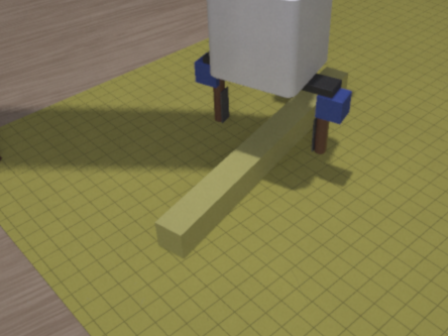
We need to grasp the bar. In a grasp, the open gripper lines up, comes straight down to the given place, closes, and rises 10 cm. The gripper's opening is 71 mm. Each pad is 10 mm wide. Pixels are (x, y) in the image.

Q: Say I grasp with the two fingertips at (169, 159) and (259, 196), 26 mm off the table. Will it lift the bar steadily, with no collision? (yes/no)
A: no
